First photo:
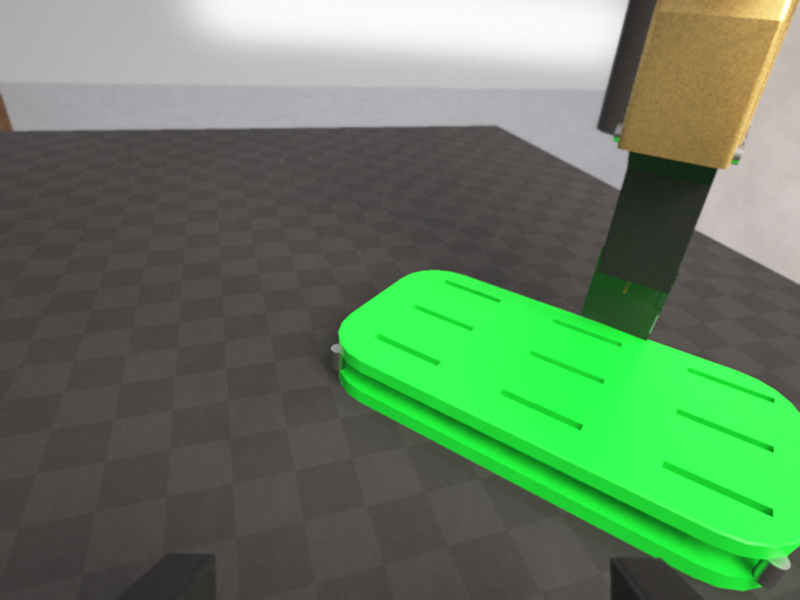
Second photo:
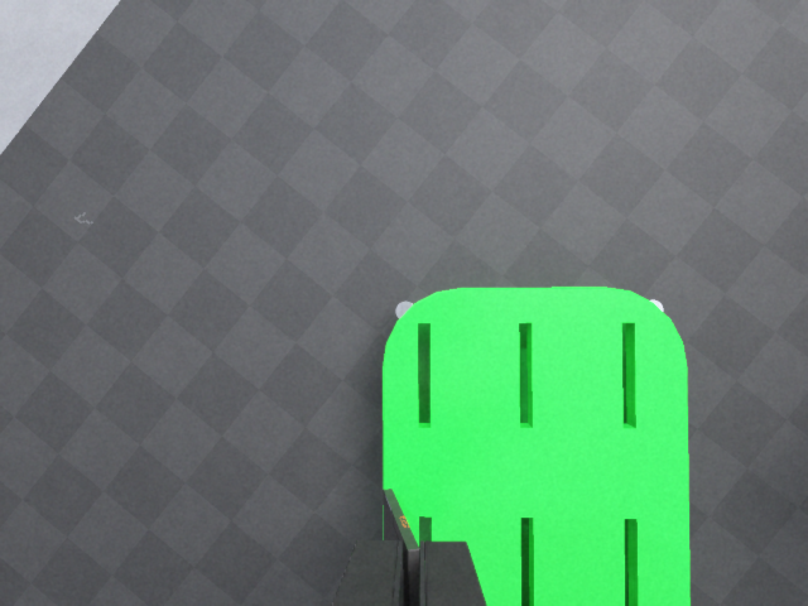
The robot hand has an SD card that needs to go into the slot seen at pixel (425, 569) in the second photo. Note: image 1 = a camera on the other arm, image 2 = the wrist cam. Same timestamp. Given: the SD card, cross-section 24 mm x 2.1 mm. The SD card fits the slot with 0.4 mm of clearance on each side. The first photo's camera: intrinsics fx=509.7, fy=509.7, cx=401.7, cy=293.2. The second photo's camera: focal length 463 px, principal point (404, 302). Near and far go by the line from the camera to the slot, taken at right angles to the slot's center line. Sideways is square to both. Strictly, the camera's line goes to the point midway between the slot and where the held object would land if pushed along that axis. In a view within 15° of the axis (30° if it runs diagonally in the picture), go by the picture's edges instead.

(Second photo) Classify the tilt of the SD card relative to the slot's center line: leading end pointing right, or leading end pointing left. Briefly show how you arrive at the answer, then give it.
Leading end at (388, 540)
20 mm back along its center line: (402, 585)
If it were straight, that would be at (381, 592)
The difference has a component of 21.2 px right
At about 5.17 px/mm, that's 21.2 / 5.17 = 4.1 mm
Its rear end leans asin(4.1 / 20) = 12° that way, so its leading end points left
Answer: left

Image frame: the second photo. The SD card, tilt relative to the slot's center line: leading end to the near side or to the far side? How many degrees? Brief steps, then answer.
If it were straight, the SD card would be seen about 27° from end-on
It's seen about 24° from end-on
Its rear end leans 27 - 24 = 3° to the near side, so its leading end points to the far side
Answer: far side, 3 degrees

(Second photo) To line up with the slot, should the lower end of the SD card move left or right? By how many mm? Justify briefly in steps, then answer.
Leading end at (388, 540), slot at (425, 569)
Gap along the axis ≈ 1.0 mm
Pushed straight in, it lands at (388, 538)
Its miss has a component of 38.7 px left
Scale that way ≈ 4.21 px/mm
Offset = 38.7 / 4.21 = 9.2 mm
Answer: right, 9.2 mm

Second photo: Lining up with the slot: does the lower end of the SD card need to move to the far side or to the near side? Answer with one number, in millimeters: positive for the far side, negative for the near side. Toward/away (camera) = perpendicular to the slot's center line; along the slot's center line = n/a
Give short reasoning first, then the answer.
The second photo: leading end at (388, 540), slot at (425, 569)
The first photo: leading end at (613, 326), slot at (586, 332)
Let g be the gap along the axis, d the offset away from the second photo's camera, and s the offset to the right in the second photo
s ≈ -9.2 mm
In the second photo it looks -5.9 mm out along the axis: 0.49 g + 0.87 d + 0.06 s = -5.9
In the first photo it looks 4.9 mm out along the axis: 0.85 g + 0.1 d - 0.51 s = 4.9
Solving: g = 1.0 mm, d = -6.7 mm
Answer: 6.7
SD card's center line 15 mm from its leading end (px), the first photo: (625, 296)
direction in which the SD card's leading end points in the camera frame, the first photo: [0.00, 0.73, 0.68]
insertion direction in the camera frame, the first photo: [-0.06, 0.86, 0.51]
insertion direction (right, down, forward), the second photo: [0.03, 0.01, 1.00]
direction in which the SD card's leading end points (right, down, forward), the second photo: [-0.18, 0.07, 0.98]
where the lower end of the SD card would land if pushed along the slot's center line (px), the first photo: (612, 328)

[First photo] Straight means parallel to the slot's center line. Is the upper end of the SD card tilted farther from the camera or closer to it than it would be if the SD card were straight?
closer

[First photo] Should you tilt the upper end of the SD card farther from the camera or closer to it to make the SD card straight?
farther
